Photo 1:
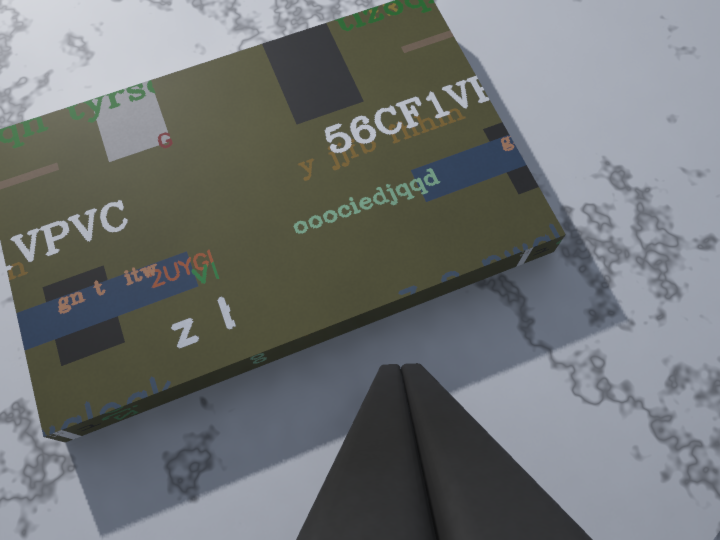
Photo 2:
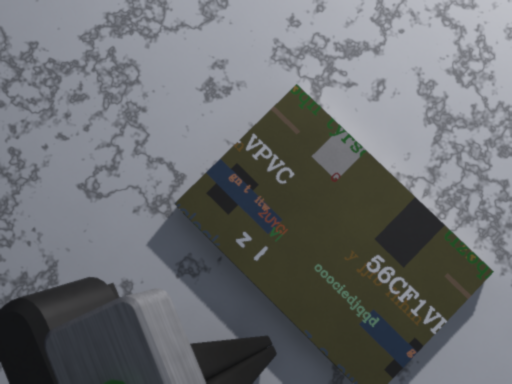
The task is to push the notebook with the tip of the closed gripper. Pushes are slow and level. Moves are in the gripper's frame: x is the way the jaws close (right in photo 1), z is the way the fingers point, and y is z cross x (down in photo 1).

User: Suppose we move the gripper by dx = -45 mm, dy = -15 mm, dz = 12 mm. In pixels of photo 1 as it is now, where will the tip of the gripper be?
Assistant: (235, 311)

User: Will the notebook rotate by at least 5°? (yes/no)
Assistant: yes
